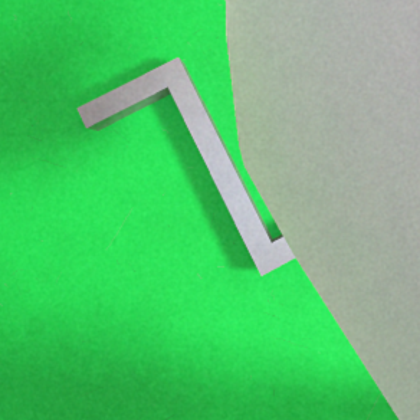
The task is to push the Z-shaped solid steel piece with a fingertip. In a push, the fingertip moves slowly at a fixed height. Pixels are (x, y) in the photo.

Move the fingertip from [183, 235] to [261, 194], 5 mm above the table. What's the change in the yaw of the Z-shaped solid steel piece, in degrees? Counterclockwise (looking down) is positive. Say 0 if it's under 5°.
14
